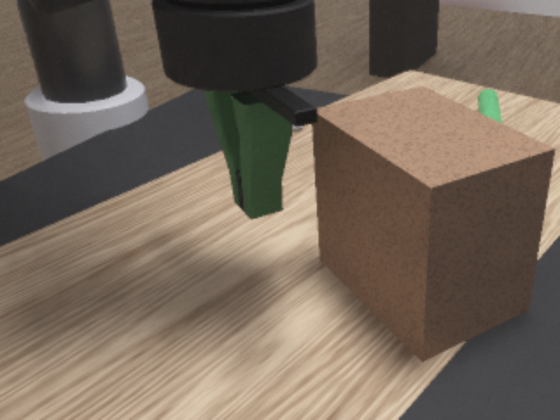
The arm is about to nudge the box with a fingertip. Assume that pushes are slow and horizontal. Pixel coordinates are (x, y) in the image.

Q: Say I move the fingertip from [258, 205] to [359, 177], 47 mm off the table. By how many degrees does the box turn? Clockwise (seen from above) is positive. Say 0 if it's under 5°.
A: 24
